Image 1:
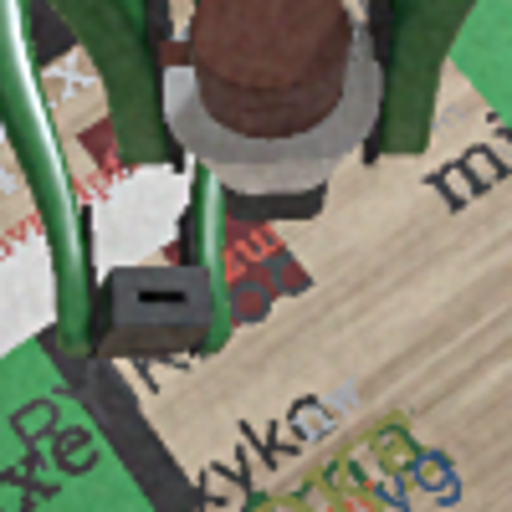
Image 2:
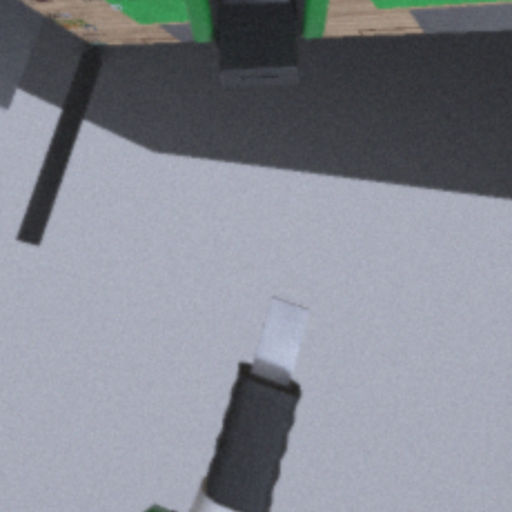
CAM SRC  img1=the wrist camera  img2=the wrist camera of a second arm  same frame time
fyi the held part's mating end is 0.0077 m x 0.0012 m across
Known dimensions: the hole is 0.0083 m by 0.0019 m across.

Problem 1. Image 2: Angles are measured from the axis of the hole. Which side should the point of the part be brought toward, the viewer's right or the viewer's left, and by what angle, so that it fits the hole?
The viewer's left, 19°
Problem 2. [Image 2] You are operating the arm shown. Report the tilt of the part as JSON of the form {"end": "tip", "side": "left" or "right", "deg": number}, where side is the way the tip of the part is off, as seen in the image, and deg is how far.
{"end": "tip", "side": "right", "deg": 19}
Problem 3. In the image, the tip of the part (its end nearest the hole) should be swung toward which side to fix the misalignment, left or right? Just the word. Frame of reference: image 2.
left
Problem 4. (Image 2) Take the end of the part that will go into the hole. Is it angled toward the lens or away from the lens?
Toward the lens
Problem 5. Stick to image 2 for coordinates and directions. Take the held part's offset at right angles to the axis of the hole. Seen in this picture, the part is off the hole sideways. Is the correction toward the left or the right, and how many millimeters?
Toward the left, 4.7 mm
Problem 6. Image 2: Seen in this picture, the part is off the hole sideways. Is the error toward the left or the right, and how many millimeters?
Toward the right, 4.7 mm
